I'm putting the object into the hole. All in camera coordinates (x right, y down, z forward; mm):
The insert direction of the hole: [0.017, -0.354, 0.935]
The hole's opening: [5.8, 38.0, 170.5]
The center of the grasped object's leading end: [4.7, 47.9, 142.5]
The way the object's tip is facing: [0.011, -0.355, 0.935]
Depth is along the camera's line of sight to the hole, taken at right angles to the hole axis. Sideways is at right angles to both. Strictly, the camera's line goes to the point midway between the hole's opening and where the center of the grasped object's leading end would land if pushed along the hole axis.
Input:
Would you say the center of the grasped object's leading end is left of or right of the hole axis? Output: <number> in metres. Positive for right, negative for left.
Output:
-0.001
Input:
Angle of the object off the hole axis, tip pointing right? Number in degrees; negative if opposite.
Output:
0
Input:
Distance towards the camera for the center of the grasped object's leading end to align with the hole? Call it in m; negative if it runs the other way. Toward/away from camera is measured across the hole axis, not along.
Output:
-0.001
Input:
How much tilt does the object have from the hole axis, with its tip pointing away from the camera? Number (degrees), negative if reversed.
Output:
0
